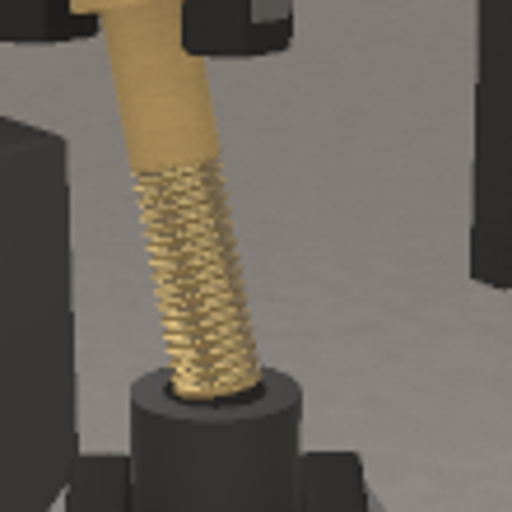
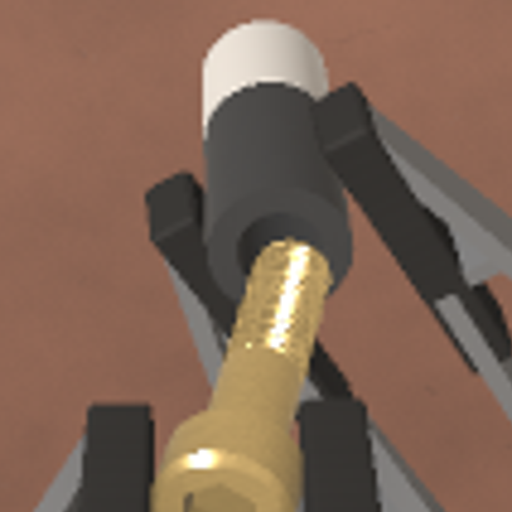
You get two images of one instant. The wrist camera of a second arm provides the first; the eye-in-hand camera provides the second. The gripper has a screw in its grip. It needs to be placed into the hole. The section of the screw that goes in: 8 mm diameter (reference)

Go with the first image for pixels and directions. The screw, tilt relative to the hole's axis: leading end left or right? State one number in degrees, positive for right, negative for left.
10
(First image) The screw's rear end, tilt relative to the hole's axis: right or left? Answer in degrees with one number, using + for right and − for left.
-10
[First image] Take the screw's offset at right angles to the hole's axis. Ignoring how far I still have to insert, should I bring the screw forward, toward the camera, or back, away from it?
I should bring it back.
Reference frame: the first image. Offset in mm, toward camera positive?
2.1 mm
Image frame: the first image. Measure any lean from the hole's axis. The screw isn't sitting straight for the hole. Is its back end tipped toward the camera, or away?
Away
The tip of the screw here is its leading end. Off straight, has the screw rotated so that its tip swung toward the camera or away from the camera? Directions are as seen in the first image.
Toward the camera
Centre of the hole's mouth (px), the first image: (215, 389)
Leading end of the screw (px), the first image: (218, 385)
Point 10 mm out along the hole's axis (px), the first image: (214, 279)
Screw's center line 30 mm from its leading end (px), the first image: (152, 38)
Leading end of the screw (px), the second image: (292, 271)
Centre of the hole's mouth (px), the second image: (280, 251)
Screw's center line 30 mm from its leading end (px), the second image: (241, 445)
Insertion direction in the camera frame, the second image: [0.01, -0.55, 0.84]
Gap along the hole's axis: 1.1 mm
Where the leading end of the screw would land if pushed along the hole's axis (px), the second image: (292, 265)
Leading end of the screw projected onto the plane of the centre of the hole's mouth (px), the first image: (218, 398)
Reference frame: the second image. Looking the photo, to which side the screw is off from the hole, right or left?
Right
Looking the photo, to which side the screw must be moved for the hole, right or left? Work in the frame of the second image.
Left
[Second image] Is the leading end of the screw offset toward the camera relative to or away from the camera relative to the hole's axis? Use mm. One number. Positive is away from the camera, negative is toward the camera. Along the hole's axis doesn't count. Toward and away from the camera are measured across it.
1.8
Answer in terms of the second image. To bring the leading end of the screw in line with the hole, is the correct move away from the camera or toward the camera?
Toward
